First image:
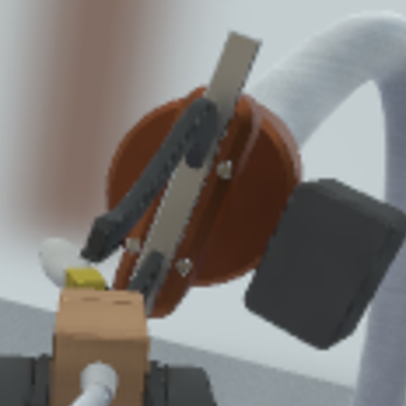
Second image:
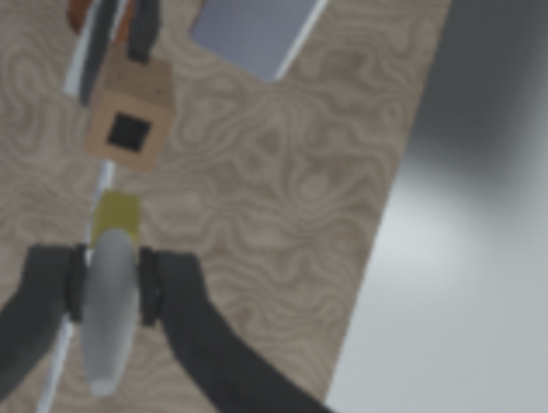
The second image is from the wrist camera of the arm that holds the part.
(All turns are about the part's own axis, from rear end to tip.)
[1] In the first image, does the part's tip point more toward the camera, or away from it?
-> toward
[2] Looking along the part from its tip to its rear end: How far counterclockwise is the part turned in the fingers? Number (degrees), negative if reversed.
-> 15.4
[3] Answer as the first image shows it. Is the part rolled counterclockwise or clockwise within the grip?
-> counterclockwise
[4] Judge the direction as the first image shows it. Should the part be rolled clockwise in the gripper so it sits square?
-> yes
